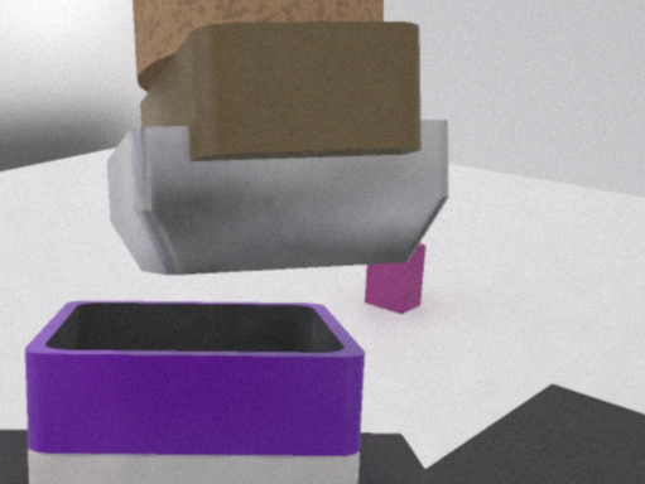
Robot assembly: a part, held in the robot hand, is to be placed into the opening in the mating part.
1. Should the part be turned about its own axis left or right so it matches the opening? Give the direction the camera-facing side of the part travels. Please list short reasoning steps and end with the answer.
Across its tip, its midline runs from [153, 273] to [367, 261]
Matched to the opening, that would run from [152, 272] to [373, 261]
So it's rolled about 10° right
Answer: left
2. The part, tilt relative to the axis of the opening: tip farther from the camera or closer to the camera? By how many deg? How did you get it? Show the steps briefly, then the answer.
Tip at [262, 267]
20 mm back along its center line: [255, 71]
If it were straight, that would be at [268, 68]
The difference has a component of 1.9 px farther from the camera
At about 1.04 px/mm, that's 1.9 / 1.04 = 1.8 mm
Its rear end leans asin(1.8 / 20) = 5° that way, so its tip points closer to the camera
Answer: 5 deg closer
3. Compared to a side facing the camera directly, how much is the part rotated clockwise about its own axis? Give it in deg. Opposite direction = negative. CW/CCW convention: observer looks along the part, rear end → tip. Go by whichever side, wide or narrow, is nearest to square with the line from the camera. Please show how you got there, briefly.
Across its tip, its midline runs from [153, 273] to [367, 261]
Square to the camera, that would run from [153, 272] to [374, 261]
So it's rolled about 14° counterclockwise
Answer: -14
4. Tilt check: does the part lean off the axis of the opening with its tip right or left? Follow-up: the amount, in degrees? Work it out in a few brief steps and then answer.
Tip at [262, 267]
20 mm back along its center line: [255, 71]
If it were straight, that would be at [268, 68]
The difference has a component of 12.6 px left
At about 9.85 px/mm, that's 12.6 / 9.85 = 1.3 mm
Its rear end leans asin(1.3 / 20) = 4° that way, so its tip points right
Answer: 4 deg right
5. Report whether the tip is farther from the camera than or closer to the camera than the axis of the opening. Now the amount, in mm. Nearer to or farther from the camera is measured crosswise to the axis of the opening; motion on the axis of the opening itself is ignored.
12.5 mm closer
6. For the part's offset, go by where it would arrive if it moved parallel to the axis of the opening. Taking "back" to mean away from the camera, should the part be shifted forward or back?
back
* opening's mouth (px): [195, 324]
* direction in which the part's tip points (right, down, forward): [0.05, 0.99, 0.15]
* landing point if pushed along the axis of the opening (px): [260, 345]
